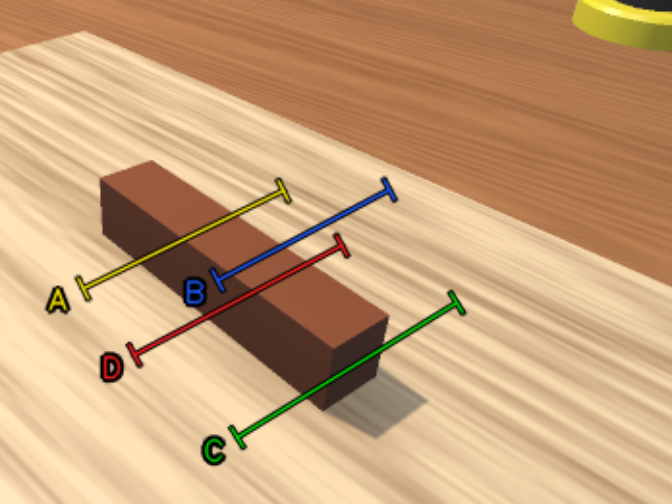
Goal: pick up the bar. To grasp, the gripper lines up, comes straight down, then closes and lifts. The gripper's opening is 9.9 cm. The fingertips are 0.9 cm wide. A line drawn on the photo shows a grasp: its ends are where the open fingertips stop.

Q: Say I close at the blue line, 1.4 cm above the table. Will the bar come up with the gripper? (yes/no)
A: no
